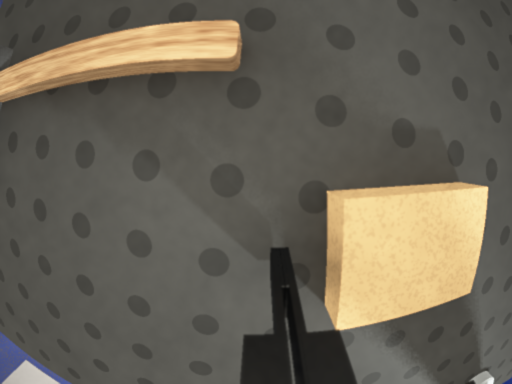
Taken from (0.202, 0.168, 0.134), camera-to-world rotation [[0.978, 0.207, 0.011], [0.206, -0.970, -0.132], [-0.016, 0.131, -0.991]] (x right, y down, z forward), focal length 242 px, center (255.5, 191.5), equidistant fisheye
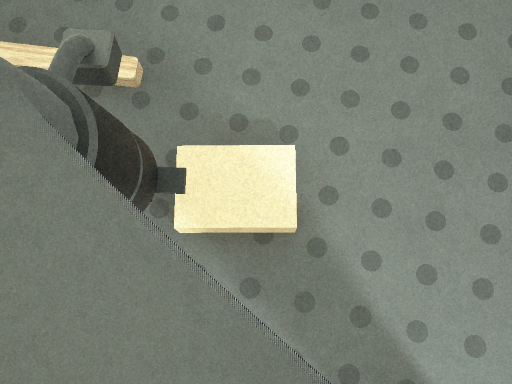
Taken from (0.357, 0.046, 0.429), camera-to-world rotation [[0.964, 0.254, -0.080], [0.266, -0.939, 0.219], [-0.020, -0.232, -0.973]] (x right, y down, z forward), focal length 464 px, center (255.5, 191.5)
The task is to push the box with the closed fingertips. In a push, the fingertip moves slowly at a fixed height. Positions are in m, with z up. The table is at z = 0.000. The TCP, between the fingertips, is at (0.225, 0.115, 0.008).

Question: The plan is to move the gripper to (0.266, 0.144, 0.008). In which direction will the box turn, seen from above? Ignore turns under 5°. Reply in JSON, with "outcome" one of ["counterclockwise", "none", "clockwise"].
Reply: {"outcome": "clockwise"}

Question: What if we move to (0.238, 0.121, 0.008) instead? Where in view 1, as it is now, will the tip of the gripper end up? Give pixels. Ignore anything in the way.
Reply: (305, 256)
